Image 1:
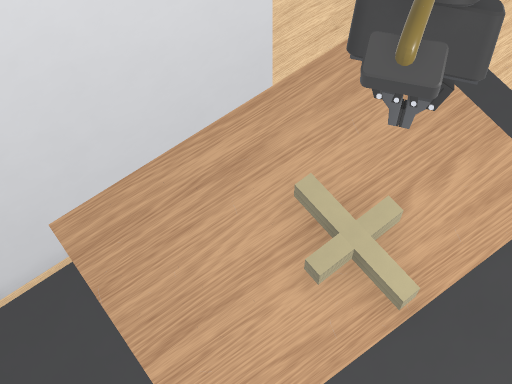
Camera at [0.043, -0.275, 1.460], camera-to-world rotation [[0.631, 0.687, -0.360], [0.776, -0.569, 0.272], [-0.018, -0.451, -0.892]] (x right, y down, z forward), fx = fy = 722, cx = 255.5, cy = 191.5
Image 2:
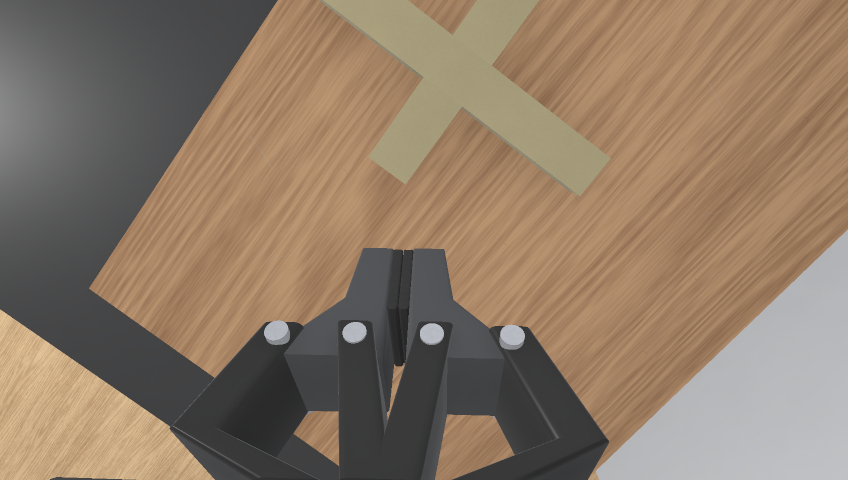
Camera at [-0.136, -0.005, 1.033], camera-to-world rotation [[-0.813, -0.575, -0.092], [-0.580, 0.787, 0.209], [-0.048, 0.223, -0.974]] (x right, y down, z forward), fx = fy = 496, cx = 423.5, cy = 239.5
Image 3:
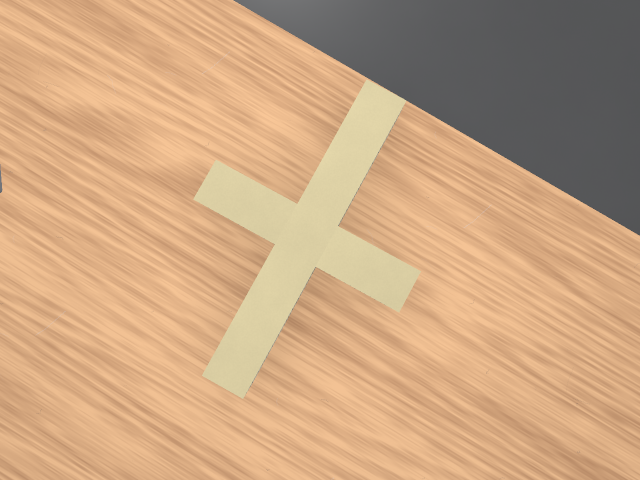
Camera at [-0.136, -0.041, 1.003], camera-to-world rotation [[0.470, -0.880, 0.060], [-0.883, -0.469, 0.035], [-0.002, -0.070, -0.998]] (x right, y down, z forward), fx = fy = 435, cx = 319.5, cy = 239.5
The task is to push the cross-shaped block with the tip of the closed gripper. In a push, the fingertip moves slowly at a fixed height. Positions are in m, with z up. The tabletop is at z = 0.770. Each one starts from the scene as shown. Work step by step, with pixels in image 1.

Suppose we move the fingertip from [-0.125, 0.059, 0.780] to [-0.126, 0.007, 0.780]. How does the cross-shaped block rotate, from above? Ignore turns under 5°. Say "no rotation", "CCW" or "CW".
Center of mass: [353, 239]
Path: [413, 192] to [377, 220]
Looking along the push, its line passes 0.001 m right of the center of mass.
That leaves almost no lever to turn it.
Answer: no rotation

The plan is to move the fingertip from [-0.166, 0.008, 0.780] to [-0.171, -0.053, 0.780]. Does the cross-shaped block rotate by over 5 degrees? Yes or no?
Center of mass: [353, 239]
Path: [351, 192] to [304, 223]
Looking along the push, its line passes 0.044 m right of the center of mass.
Pushing on the right turns it counterclockwise.
Answer: Yes

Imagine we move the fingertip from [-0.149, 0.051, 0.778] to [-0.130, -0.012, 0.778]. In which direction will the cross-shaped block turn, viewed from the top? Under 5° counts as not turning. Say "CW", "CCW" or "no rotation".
Center of mass: [353, 239]
Path: [392, 182] to [360, 229]
Looking along the push, its line passes 0.001 m right of the center of mass.
The fingertip meets that side 73° from head-on, so it slides along it, and the force ends up left of the center of mass.
That turns it clockwise.
Answer: CW
